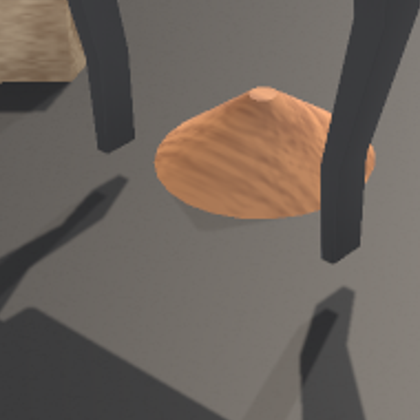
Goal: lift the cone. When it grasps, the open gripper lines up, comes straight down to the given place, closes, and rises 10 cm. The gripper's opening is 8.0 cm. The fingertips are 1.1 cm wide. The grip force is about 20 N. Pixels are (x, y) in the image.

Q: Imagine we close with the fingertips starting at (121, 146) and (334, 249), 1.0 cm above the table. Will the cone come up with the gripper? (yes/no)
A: no
